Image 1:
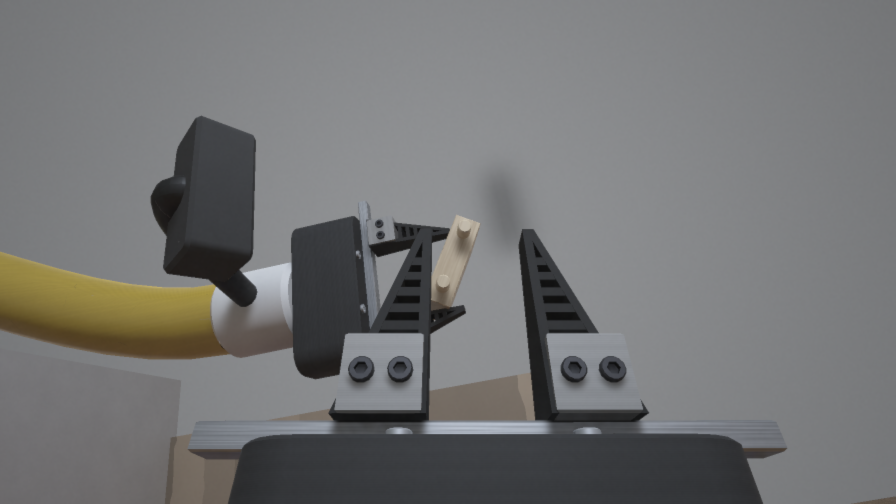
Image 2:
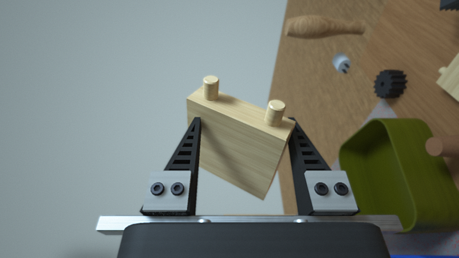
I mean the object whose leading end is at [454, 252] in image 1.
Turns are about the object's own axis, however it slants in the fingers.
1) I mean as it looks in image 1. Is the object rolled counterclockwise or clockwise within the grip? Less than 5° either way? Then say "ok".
clockwise

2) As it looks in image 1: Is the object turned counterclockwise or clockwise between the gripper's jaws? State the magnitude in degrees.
29° clockwise

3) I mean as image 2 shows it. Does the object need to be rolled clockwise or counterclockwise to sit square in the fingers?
counterclockwise

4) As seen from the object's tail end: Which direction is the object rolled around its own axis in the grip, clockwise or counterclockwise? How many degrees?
29° counterclockwise
